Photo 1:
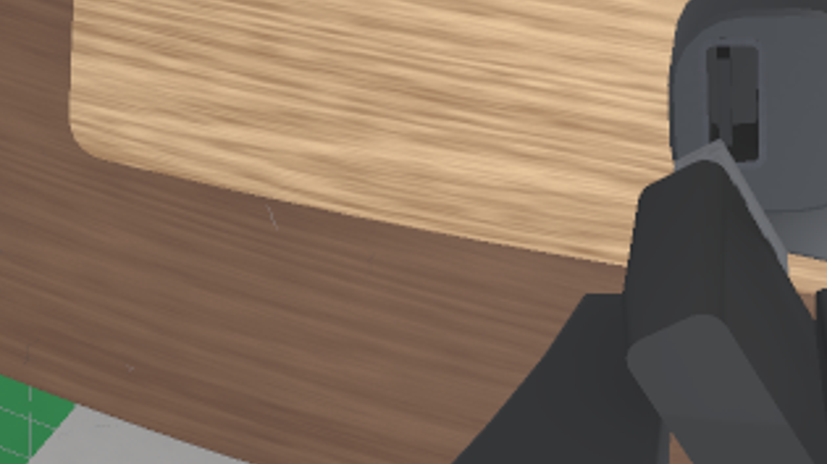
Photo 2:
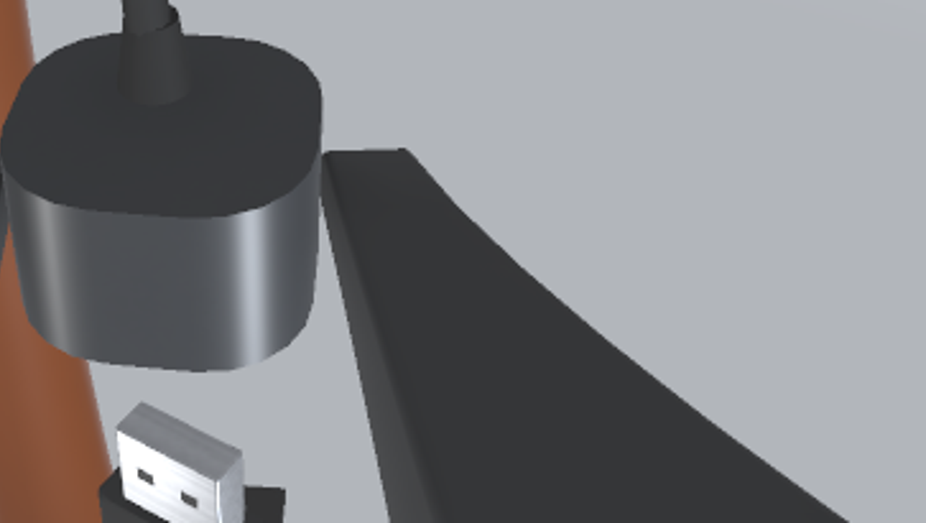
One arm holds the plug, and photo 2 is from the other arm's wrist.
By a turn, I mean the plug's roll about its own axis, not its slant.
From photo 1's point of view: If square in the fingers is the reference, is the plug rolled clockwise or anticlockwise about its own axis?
Anticlockwise
